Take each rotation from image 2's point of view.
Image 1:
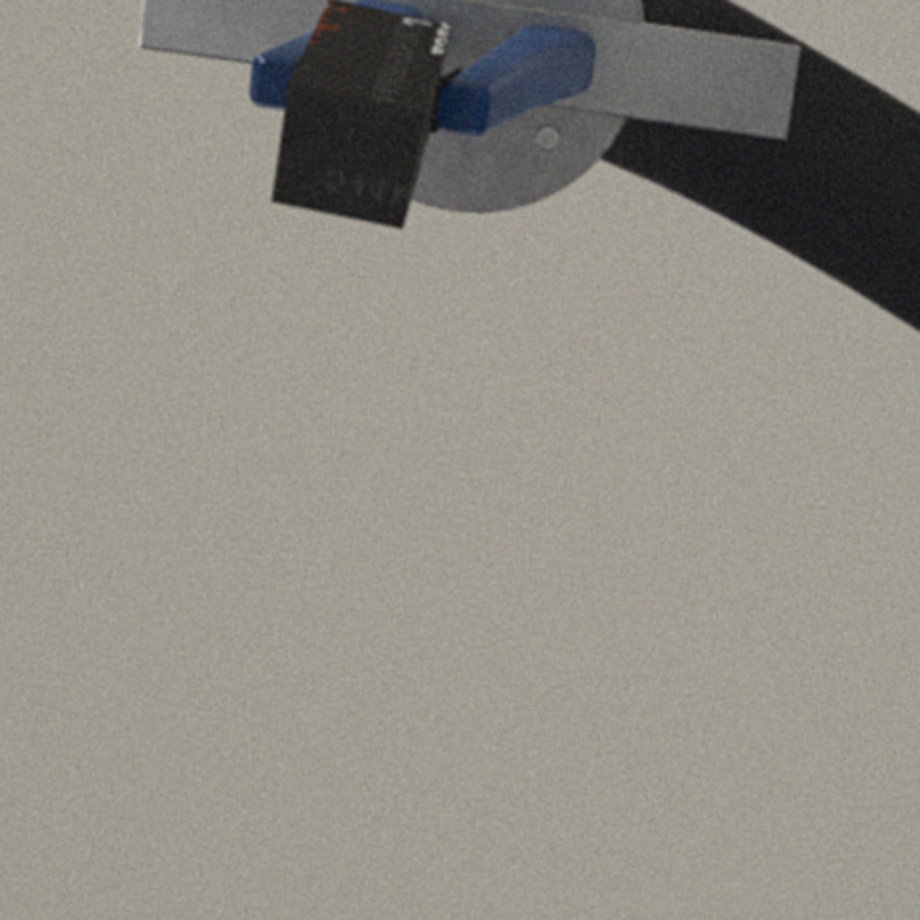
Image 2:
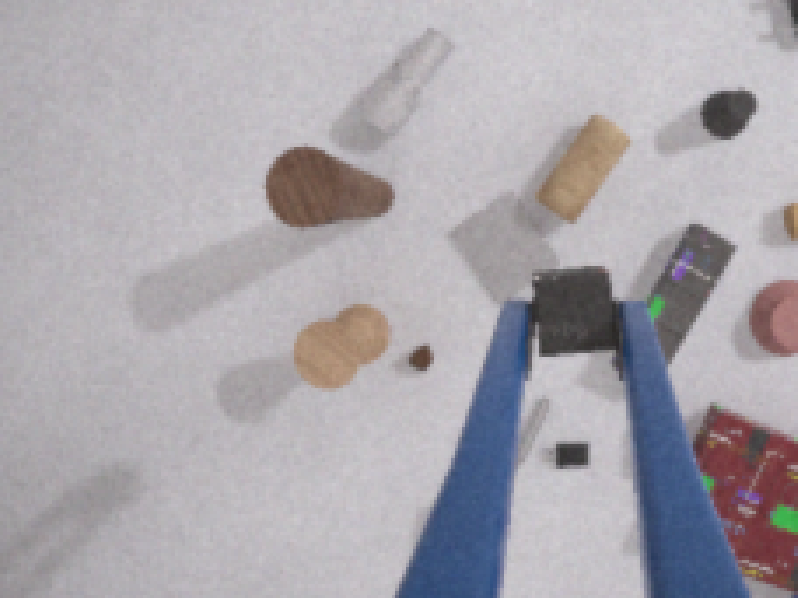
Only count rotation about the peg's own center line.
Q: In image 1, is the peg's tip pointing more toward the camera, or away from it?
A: toward
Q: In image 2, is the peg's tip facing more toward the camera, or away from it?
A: away
